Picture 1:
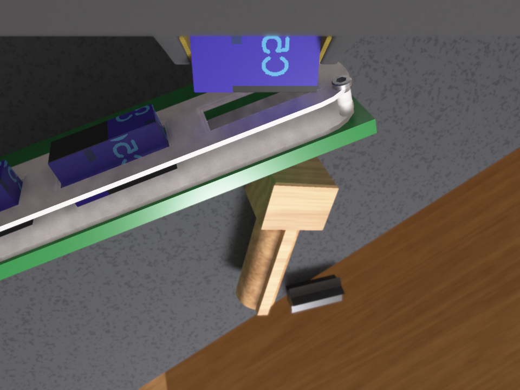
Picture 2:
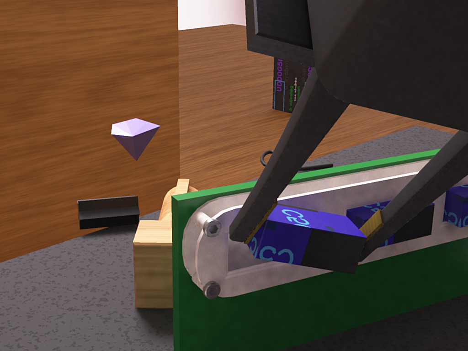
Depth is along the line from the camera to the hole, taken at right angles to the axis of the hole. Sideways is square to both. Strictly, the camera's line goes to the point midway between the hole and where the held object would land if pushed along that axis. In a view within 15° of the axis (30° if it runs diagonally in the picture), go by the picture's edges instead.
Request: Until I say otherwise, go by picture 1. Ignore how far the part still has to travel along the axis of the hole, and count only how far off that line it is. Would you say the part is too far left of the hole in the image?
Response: No
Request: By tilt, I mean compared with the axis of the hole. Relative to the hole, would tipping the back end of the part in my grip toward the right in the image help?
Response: No
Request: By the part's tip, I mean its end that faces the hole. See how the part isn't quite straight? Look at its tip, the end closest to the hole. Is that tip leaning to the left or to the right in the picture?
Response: Left
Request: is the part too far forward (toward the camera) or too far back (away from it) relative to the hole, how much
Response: too far forward, 12.4 mm
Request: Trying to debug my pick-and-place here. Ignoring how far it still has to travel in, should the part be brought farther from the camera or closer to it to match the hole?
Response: Farther
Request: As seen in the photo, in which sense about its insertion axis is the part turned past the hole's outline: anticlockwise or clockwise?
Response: clockwise
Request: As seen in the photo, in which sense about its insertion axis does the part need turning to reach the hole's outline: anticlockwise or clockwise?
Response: anticlockwise
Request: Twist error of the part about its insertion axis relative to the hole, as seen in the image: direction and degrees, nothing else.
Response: clockwise 15°
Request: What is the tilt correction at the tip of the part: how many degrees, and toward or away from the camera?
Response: 3° away from the camera
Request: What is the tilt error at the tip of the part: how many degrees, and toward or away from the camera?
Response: 3° toward the camera
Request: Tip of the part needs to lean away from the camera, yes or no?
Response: Yes
